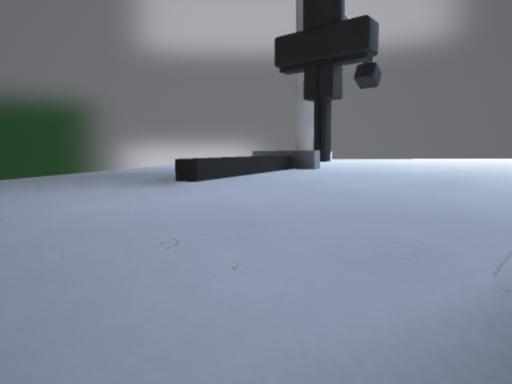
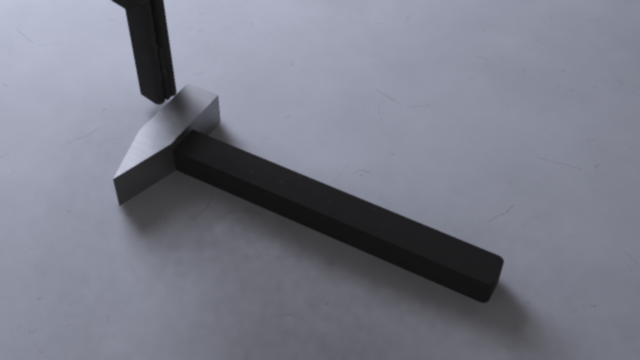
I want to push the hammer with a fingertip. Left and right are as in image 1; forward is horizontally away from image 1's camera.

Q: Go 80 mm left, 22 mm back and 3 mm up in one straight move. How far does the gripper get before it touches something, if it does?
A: About 16 mm
